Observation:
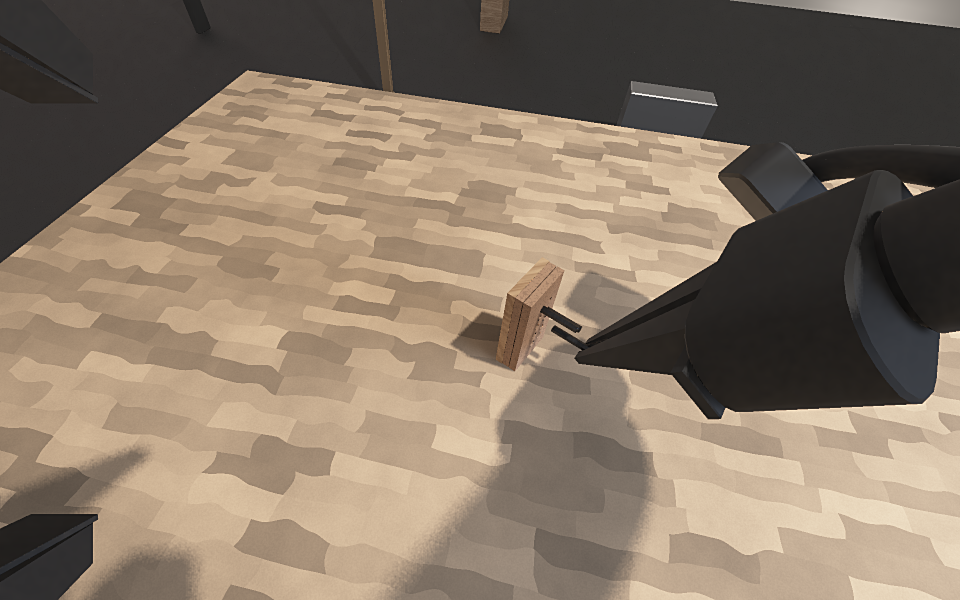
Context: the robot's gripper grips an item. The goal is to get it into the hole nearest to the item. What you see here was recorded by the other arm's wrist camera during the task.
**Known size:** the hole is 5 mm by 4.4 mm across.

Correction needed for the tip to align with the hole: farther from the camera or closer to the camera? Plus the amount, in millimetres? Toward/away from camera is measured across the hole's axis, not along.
Unclear from this view: probably between 13.0 mm closer and 0.0 mm. I'd look again from closer, or from another side.

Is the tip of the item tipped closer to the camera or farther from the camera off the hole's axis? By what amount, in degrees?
Hard to tell from this view: somewhere between 7 deg closer and 23 deg farther. I'd look again from closer, or from another side.

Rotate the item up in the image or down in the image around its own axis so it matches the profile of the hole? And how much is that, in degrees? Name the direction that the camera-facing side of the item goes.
Unclear from this view: probably between 21 deg up and 40 deg down. A closer look or another angle would help.

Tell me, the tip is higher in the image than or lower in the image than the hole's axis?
lower
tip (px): (552, 327)
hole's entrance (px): (539, 318)
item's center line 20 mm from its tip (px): (580, 345)
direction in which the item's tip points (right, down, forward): [-0.81, -0.51, 0.30]
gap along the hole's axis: 9.8 mm
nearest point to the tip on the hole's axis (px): (552, 326)
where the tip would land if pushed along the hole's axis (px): (539, 319)
